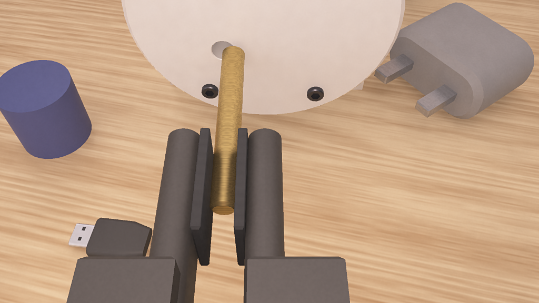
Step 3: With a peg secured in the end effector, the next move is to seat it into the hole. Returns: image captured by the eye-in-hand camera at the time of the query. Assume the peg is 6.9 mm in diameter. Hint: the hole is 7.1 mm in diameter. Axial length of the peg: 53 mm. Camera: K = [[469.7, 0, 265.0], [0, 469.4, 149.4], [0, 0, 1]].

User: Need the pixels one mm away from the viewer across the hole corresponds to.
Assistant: 2.5
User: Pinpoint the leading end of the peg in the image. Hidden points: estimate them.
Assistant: [233, 52]
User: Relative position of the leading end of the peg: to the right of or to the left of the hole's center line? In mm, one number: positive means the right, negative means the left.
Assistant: 3.2
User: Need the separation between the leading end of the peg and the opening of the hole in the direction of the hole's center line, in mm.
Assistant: 0.4
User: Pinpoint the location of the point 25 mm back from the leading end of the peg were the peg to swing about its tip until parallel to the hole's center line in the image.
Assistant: [226, 112]
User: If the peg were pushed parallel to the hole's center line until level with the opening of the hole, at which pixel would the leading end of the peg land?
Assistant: [233, 51]
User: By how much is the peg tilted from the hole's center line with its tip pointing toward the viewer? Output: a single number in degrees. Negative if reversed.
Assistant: 5
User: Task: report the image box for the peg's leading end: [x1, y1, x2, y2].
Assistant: [225, 46, 242, 58]
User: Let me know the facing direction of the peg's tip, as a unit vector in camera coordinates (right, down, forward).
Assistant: [0.01, -0.84, 0.54]
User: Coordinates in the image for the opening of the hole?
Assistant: [223, 50]
